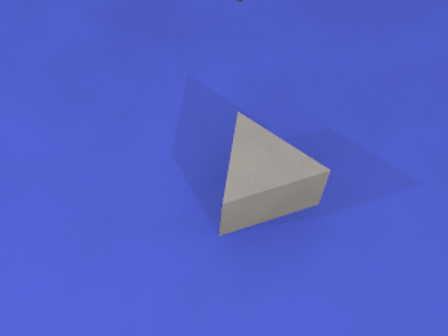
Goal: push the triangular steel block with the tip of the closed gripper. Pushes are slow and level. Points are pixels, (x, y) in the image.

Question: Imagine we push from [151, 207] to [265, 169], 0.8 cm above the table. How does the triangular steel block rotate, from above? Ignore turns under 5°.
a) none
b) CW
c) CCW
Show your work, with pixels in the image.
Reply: In the image, it goes mostly right.
The center of mass is at [260, 178]. Projected to the push's height, it's at [258, 185].
The push's line passes above the center of mass.
Pushing right, above the center of mass, turns it clockwise.
Answer: b
